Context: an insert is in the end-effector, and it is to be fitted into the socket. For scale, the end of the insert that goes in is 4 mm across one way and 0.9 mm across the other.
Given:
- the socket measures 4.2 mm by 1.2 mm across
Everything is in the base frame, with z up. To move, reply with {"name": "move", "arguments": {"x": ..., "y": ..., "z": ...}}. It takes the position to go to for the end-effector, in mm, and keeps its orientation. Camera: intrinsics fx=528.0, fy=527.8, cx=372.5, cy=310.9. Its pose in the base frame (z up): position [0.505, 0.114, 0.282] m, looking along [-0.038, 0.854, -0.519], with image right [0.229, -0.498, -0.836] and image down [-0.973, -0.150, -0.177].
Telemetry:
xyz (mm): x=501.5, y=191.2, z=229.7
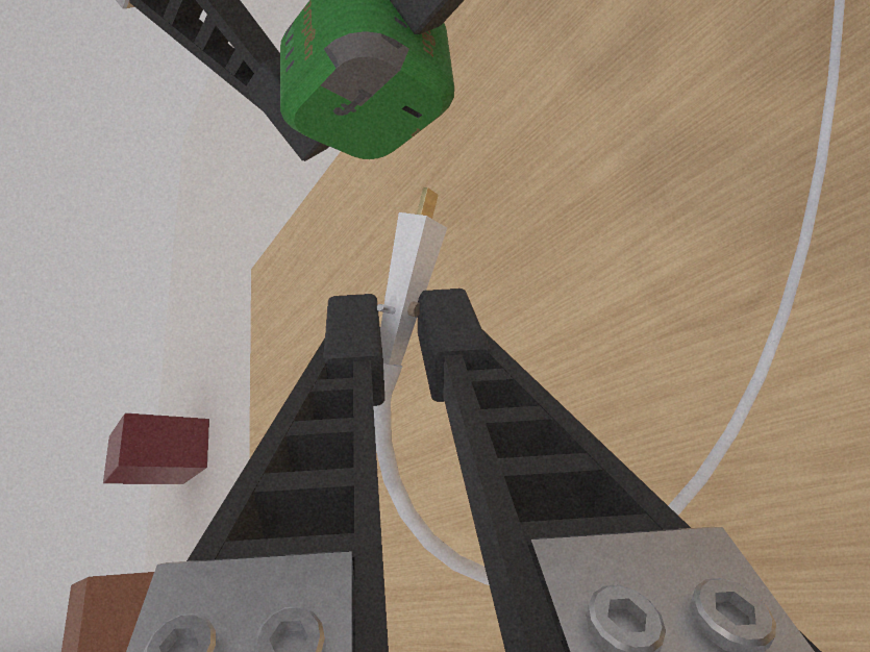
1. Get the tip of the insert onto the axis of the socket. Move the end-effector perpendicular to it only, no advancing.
{"name": "move", "arguments": {"x": 501.0, "y": 192.0, "z": 231.2}}

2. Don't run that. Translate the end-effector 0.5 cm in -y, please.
{"name": "move", "arguments": {"x": 501.5, "y": 186.2, "z": 229.7}}
